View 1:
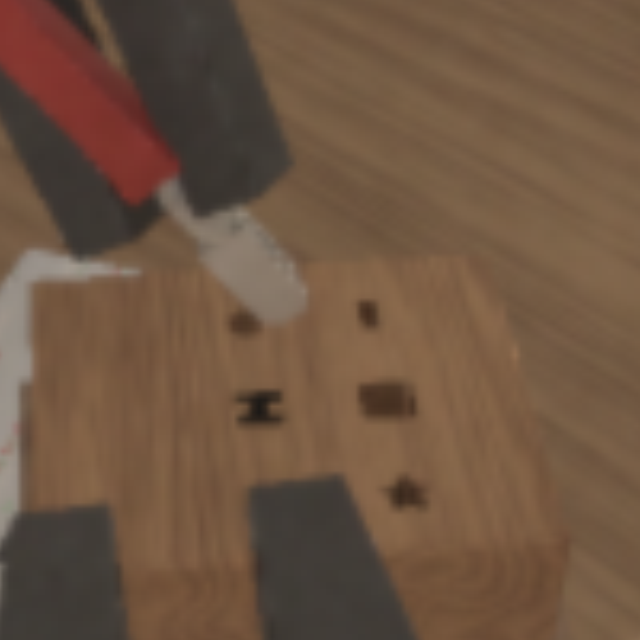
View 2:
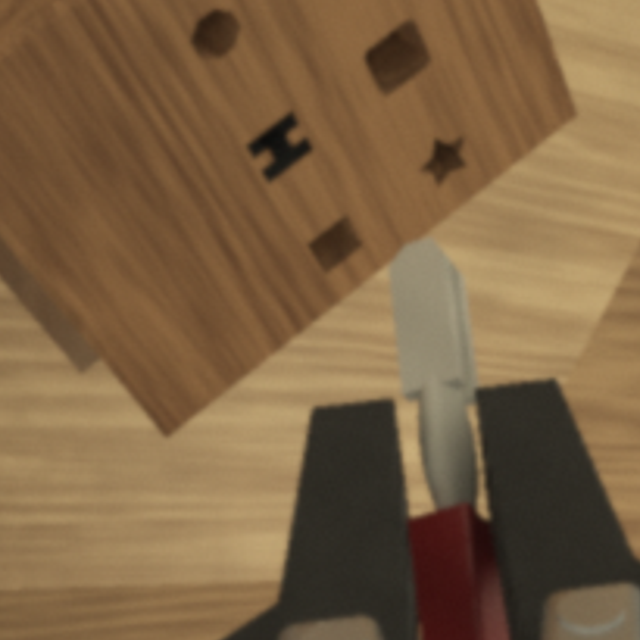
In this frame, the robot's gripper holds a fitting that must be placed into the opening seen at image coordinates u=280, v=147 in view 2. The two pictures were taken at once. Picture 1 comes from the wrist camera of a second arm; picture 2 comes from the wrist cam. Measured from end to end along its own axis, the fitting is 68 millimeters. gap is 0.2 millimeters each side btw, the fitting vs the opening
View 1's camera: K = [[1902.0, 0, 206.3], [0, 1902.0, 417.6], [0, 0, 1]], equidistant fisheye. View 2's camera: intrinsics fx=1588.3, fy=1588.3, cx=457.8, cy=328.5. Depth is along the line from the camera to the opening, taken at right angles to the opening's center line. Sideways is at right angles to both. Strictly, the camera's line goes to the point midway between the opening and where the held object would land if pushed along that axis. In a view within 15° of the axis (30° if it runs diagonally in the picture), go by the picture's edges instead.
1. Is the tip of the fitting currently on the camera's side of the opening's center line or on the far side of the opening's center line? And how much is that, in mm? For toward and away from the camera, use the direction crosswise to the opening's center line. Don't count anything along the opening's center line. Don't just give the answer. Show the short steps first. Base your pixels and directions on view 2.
View 2: tip at (423, 247), opening at (280, 147)
View 1: tip at (293, 307), opening at (259, 408)
Let g be the gap along the axis, d the offset away from view 2's camera, and s the offset downward in view 2
s ≈ -2.2 mm
In view 2 it looks 17.0 mm out along the axis: 0.66 g + 0.75 d + 0.01 s = 17.0
In view 1 it looks 11.6 mm out along the axis: 0.74 g - 0.64 d - 0.23 s = 11.6
Solving: g = 19.7 mm, d = 5.4 mm
So: Far side, 5.4 mm

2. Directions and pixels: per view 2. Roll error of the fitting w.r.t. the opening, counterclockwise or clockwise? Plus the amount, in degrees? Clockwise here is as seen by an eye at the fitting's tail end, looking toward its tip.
Counterclockwise, 8°

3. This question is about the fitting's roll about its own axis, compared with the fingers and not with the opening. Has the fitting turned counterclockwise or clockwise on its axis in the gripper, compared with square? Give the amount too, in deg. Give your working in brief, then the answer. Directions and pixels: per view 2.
Across its tip, its midline runs from (410, 252) to (436, 243)
Square in the fingers, that would run from (409, 249) to (437, 246)
So it's rolled about 20° counterclockwise
So: Counterclockwise, 20°

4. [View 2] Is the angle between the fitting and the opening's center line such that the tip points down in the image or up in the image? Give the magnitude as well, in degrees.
Up, 33°

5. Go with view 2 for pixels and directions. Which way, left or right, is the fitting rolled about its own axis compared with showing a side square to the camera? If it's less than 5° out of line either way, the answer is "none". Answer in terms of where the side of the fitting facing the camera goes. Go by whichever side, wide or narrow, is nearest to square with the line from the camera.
Left
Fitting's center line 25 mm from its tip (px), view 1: (174, 185)
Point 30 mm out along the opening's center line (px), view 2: (441, 294)
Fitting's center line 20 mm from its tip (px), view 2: (445, 426)
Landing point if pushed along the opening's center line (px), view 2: (321, 157)
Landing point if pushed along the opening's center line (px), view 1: (290, 432)
